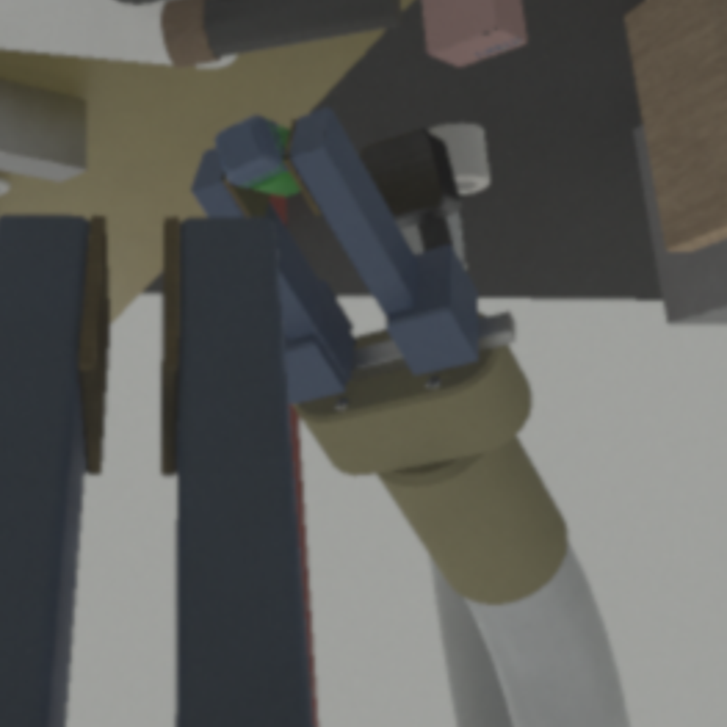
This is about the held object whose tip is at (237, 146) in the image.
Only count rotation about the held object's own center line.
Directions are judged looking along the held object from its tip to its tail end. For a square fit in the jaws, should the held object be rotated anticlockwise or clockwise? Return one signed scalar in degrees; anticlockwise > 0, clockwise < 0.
-6

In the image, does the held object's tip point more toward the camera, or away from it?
Toward
